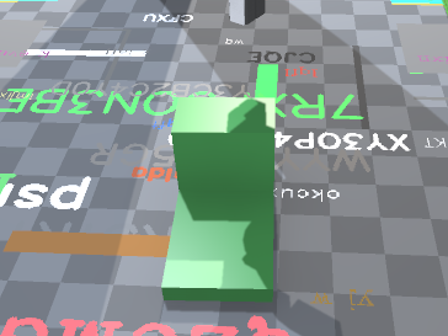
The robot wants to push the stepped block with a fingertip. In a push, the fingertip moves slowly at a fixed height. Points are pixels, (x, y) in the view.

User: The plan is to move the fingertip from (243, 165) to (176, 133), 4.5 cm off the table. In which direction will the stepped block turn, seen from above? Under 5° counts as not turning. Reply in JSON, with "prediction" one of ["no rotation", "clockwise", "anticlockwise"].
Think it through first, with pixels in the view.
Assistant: In the view, it goes mostly left.
The center of mass is at (225, 177). Projected to the push's height, it's at (223, 138).
The push's line passes below the center of mass.
Pushing left, below the center of mass, turns it clockwise.
Answer: {"prediction": "clockwise"}
